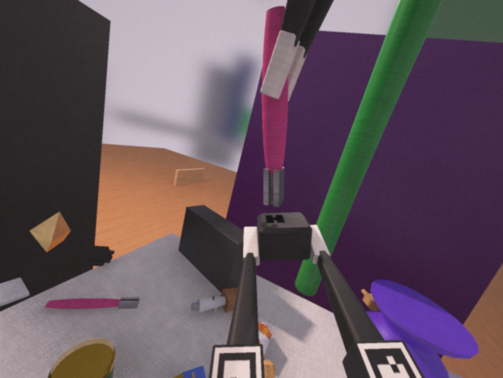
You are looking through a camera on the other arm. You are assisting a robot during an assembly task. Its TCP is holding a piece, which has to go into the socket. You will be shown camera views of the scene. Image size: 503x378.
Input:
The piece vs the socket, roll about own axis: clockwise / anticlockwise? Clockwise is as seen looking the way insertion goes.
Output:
clockwise
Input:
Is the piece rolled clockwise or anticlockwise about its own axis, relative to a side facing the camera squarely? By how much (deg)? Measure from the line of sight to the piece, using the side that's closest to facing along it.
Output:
Can't tell exactly from this view: somewhere between 35° clockwise and 5° clockwise. A closer look or another angle would help.
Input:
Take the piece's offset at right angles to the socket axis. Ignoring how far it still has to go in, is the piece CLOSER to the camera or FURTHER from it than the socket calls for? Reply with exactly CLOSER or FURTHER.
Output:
FURTHER
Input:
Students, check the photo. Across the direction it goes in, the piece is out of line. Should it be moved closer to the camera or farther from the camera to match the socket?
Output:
Closer
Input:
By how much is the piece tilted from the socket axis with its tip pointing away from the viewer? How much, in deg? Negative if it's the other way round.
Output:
0
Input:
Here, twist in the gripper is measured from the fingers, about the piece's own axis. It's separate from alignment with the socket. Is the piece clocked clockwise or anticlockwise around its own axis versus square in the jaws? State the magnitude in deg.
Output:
Unclear from this view: somewhere between 15° clockwise and 16° anticlockwise. I'd look again from closer, or from another side.
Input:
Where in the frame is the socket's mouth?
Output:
(274, 218)
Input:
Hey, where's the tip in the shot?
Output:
(273, 203)
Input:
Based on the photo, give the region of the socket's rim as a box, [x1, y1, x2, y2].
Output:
[265, 214, 284, 223]
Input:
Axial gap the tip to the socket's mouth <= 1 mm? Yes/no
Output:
no
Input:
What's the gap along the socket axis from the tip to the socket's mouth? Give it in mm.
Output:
8 mm
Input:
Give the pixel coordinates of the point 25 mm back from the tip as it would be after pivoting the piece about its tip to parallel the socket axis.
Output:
(274, 160)
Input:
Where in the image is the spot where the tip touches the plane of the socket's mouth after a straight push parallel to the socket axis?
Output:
(273, 216)
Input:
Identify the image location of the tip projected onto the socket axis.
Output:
(275, 205)
